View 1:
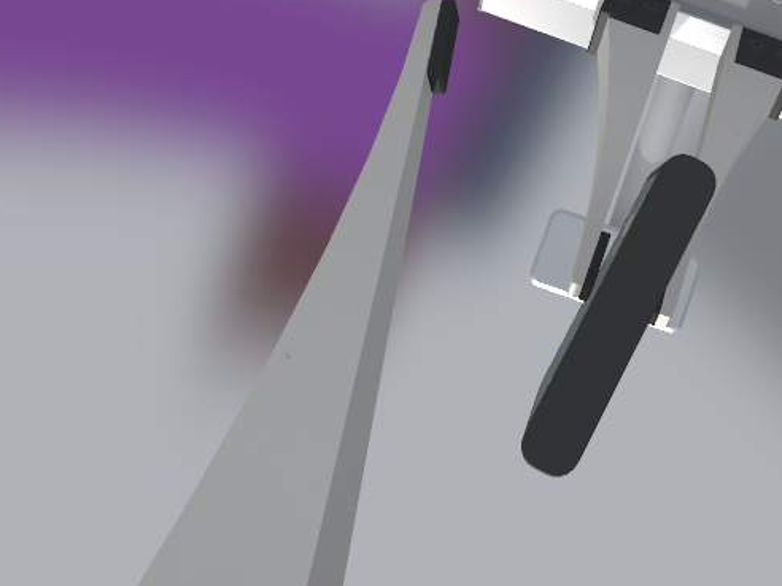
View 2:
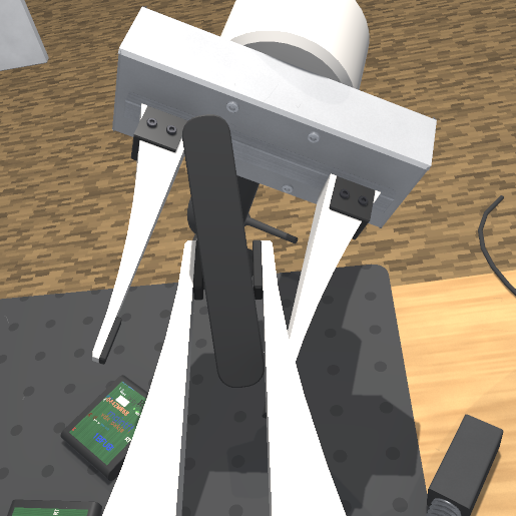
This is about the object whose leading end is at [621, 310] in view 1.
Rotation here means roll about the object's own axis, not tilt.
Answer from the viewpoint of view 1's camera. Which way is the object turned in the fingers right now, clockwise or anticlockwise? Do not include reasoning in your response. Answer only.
clockwise

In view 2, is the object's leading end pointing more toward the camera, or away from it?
away

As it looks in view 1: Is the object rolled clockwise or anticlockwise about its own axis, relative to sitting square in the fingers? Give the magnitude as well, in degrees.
clockwise, 8.0°

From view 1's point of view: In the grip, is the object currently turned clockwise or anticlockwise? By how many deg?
clockwise, 8.0°
